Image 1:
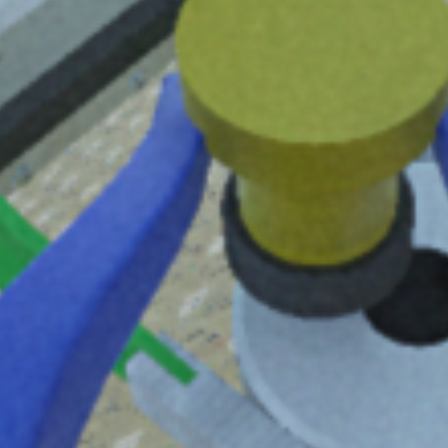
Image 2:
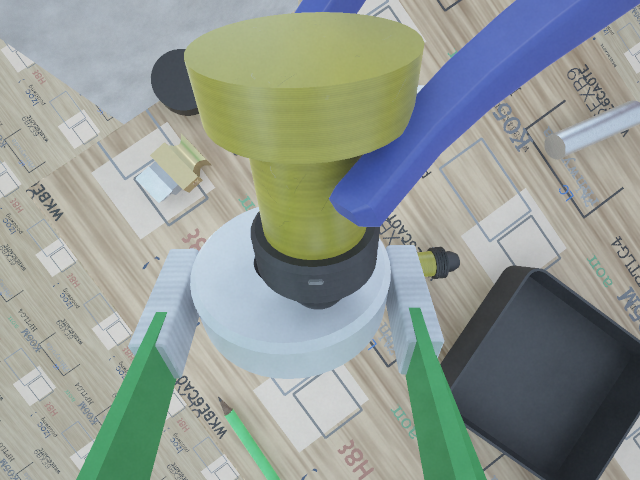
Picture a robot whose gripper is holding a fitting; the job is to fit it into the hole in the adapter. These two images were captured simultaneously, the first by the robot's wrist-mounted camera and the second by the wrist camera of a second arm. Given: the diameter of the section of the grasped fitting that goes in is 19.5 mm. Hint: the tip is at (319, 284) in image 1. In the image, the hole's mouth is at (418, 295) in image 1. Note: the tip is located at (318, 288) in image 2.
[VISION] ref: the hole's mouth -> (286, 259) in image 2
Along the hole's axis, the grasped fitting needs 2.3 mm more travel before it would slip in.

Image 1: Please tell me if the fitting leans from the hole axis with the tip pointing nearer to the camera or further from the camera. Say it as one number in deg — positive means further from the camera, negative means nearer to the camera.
-1.1
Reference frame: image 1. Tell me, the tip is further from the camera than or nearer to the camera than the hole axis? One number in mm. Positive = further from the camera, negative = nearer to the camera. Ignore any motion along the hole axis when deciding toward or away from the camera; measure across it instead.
0.4
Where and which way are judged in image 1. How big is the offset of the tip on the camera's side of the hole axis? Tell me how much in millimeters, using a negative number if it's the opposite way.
-0.4
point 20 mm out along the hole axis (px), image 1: (424, 231)
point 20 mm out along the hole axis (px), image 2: (280, 209)
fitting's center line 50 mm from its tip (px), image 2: (308, 115)
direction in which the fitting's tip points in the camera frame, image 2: [0.03, 0.71, 0.70]
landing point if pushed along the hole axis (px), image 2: (318, 293)
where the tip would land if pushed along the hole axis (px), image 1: (319, 291)
